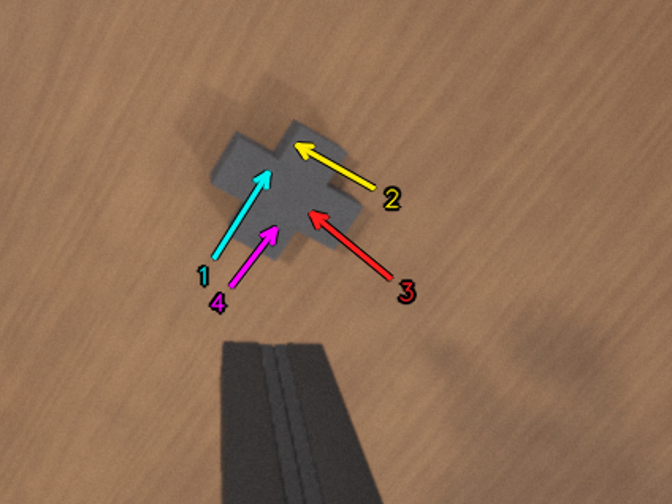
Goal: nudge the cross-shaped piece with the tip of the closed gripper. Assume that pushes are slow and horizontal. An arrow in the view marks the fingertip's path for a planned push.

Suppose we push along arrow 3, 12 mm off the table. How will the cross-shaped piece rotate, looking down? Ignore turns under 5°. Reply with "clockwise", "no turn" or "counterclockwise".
no turn
